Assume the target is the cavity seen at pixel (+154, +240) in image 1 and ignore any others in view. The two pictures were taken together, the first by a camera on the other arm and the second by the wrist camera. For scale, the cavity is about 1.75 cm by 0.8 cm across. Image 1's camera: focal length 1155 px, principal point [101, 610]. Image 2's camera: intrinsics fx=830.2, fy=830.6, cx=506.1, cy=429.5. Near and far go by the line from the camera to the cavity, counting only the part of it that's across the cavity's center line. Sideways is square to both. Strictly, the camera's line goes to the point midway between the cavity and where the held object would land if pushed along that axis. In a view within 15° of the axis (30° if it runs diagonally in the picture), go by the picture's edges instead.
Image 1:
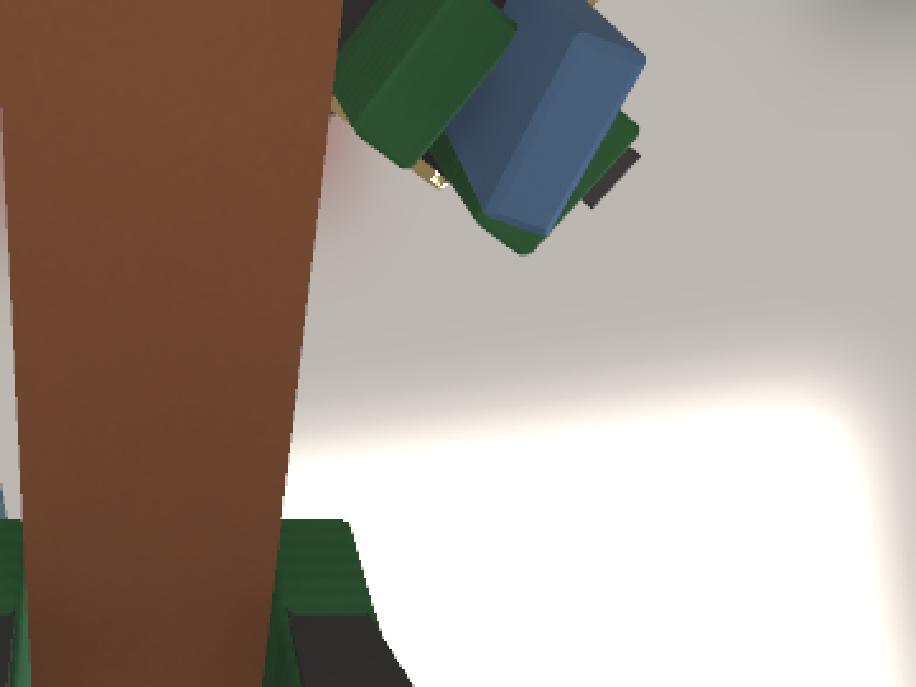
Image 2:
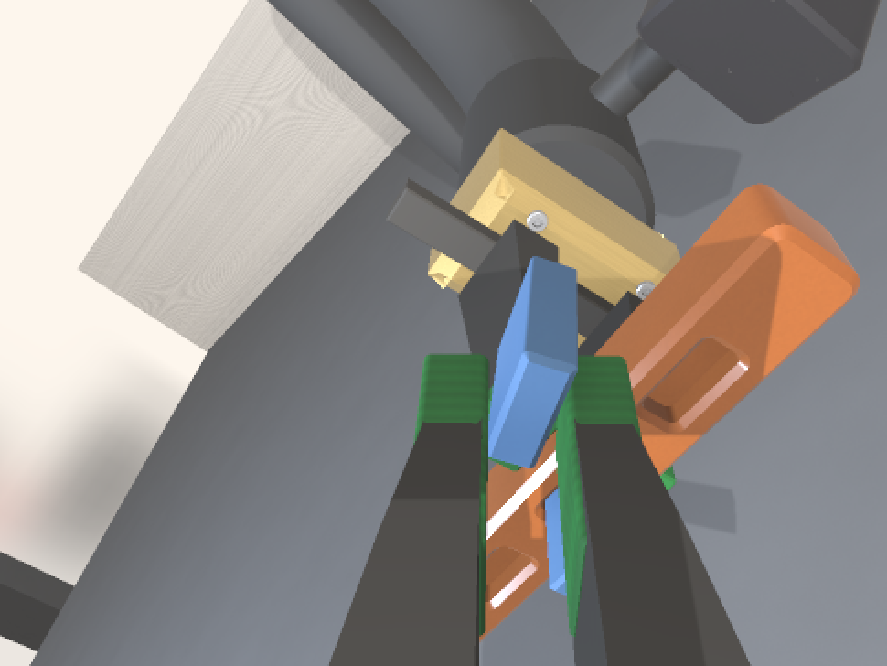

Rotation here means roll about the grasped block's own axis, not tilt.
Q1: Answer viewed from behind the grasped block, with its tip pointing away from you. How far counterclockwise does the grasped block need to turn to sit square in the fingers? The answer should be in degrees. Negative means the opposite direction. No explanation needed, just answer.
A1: 16
